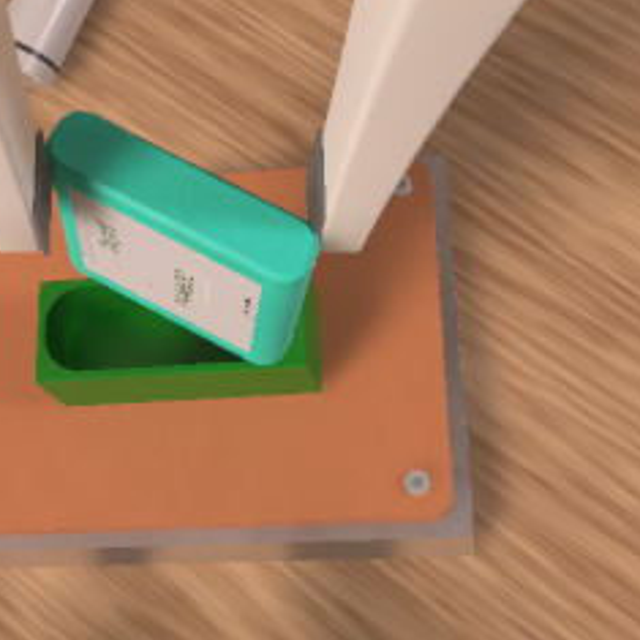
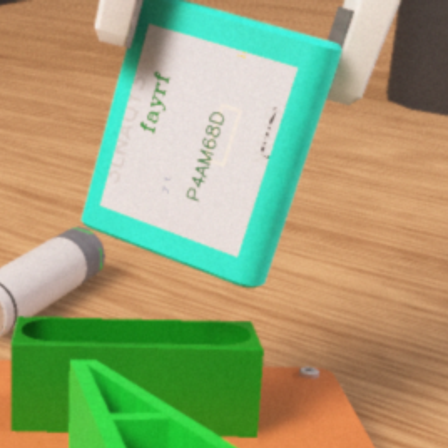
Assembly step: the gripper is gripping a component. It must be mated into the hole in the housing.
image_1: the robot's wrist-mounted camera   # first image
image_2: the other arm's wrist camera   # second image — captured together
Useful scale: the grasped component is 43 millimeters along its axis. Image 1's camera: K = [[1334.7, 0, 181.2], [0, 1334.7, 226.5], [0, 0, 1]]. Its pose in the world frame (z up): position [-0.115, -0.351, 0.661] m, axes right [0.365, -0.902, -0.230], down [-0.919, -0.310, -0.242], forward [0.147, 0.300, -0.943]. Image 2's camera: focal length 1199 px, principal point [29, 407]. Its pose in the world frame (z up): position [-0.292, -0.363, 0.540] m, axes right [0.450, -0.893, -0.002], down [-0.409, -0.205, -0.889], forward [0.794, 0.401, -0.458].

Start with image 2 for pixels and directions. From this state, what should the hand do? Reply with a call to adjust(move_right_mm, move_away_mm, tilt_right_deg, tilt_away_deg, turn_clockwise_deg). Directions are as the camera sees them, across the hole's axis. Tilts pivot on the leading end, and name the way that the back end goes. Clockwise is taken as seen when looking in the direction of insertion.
adjust(-5.7, 0.1, -14, 1, -28)

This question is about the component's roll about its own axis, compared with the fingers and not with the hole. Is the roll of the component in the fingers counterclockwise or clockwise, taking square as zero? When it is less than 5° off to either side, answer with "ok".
Clockwise
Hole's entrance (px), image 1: [167, 322]
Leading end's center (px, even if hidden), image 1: [180, 294]
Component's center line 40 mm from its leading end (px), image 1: [180, 200]
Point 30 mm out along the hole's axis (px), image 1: [118, 262]
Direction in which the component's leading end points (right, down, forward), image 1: [0.00, 0.34, 0.94]
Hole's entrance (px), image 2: [135, 331]
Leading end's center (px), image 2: [169, 254]
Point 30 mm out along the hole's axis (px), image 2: [141, 171]
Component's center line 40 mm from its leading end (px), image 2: [235, 33]
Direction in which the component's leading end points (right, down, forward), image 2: [-0.24, 0.90, 0.37]
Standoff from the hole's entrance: 15 mm
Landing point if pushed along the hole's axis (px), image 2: [165, 332]
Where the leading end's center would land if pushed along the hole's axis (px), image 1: [201, 322]

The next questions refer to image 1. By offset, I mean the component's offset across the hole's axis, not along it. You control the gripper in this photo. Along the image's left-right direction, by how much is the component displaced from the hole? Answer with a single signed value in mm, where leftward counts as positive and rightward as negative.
-6 mm

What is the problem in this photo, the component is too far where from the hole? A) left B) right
B
